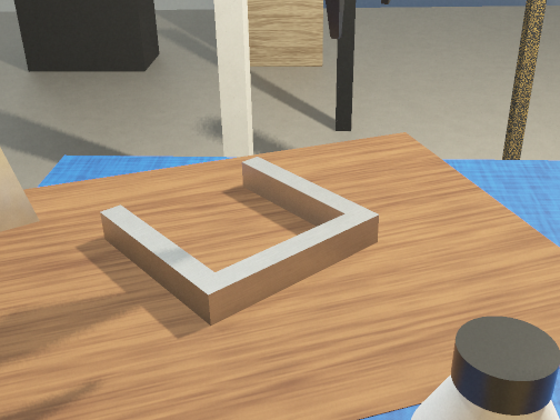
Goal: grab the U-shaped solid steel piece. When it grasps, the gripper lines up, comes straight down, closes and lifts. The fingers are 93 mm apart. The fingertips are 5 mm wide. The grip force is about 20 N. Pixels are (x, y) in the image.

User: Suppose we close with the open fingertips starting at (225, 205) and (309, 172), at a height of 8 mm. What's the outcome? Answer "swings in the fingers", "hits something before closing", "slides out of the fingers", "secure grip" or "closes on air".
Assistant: swings in the fingers
